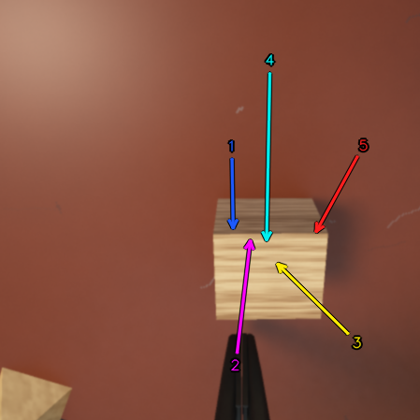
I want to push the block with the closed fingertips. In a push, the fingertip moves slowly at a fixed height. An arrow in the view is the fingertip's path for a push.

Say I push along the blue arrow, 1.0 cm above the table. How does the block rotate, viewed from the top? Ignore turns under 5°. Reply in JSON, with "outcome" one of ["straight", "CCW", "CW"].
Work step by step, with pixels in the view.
The push goes from [232, 159] to [233, 227].
In the view, it goes mostly down.
The center of mass is at [266, 255]. Projected to the push's height, it's at [266, 250].
The push's line passes left of the center of mass.
Pushing down, left of the center of mass, turns it counterclockwise.
Answer: {"outcome": "CCW"}
